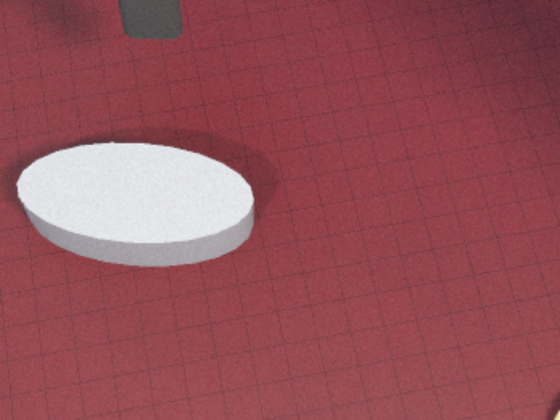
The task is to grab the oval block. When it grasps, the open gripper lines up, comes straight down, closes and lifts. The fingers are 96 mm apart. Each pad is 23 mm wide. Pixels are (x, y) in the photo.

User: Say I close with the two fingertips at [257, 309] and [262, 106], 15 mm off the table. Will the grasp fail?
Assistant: Yes
